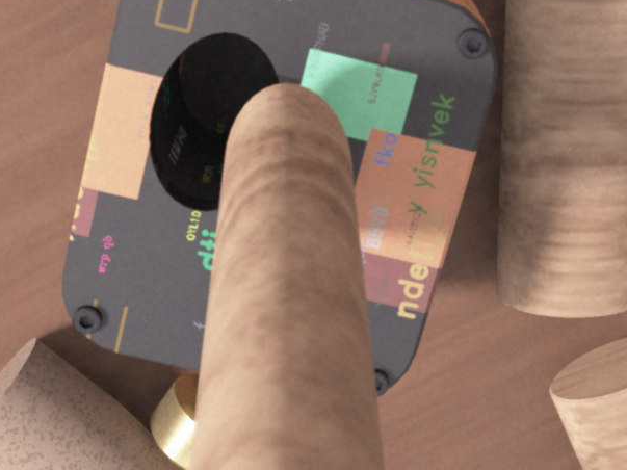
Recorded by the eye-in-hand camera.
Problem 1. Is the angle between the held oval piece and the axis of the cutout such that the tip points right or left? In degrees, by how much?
left, 3°
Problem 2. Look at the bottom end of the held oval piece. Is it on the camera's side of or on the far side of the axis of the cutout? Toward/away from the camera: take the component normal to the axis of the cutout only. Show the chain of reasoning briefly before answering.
Tip at [288, 171], cutout at [215, 123]
Gap along the axis ≈ 9.9 mm
Pushed straight in, it lands at [291, 148]
Its miss has a component of 9.3 px away from the camera
Scale that way ≈ 6.17 px/mm
Offset = 9.3 / 6.17 = 1.5 mm
=> far side
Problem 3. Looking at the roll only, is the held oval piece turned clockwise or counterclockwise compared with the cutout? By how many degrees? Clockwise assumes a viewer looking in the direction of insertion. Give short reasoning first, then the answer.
Across its tip, its midline runs from [228, 172] to [347, 169]
Matched to the cutout, that would run from [230, 158] to [346, 183]
So it's rolled about 15° counterclockwise
=> counterclockwise, 15°
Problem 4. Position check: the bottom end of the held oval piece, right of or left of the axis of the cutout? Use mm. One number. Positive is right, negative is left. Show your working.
Tip at [288, 171], cutout at [215, 123]
Gap along the axis ≈ 9.9 mm
Pushed straight in, it lands at [291, 148]
Its miss has a component of 79.2 px right
Scale that way ≈ 6.53 px/mm
Offset = 79.2 / 6.53 = 12.1 mm
=> 12.1
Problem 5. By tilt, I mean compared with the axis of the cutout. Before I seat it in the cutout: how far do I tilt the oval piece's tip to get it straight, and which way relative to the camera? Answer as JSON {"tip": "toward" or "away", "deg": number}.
{"tip": "away", "deg": 5}
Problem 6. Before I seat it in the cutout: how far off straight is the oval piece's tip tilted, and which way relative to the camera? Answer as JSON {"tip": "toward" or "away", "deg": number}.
{"tip": "toward", "deg": 5}
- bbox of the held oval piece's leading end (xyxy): [228, 86, 348, 251]
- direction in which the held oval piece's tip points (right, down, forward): [-0.06, -0.36, 0.93]
